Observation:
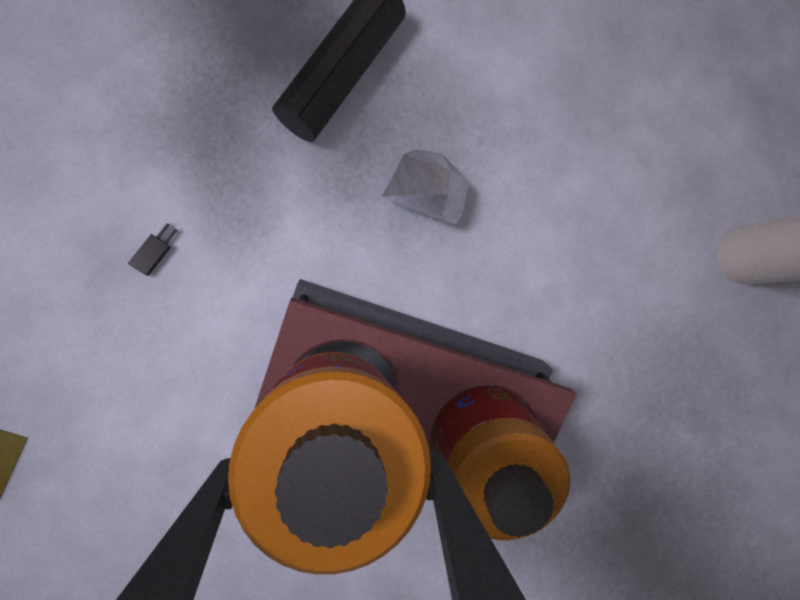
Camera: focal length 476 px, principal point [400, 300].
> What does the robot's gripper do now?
Swing the gripped container's rear end 16 degrees away from the camera, pivoting on its leading end. Shift the gripped container 4 mm right and 7 mm away from the camera. Then guide it straight in.
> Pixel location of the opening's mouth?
[343, 394]
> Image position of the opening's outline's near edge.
[346, 343]
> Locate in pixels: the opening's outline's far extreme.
[339, 443]
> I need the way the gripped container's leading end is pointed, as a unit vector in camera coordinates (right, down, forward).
[-0.14, 0.04, 0.99]
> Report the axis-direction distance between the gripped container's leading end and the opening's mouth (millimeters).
35 mm
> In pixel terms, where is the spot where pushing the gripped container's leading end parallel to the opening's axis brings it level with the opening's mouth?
[335, 382]
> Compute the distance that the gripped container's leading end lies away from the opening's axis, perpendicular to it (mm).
8 mm
